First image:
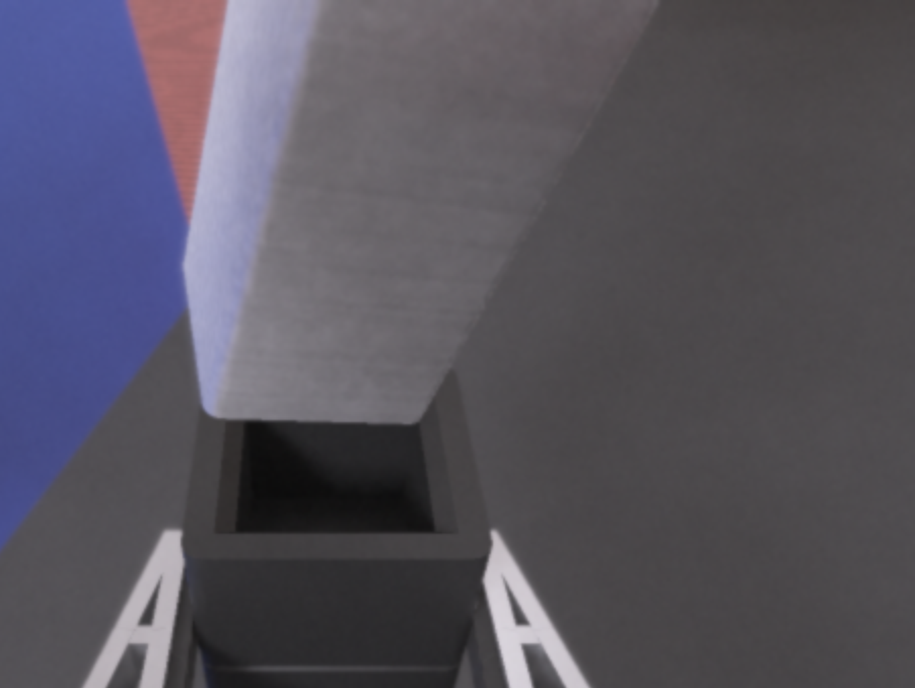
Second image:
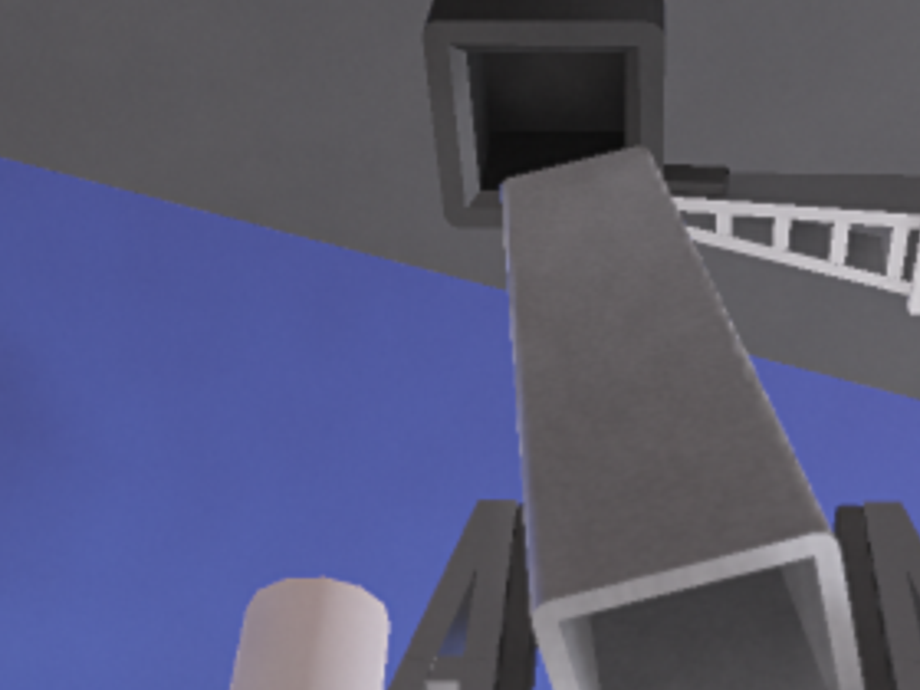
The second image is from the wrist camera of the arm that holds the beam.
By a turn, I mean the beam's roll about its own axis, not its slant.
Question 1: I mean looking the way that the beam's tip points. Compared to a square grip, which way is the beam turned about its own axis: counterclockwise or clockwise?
counterclockwise

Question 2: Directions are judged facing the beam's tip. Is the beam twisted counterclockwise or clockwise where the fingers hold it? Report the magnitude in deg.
clockwise, 13°

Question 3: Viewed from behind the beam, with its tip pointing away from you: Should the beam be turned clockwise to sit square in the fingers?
yes
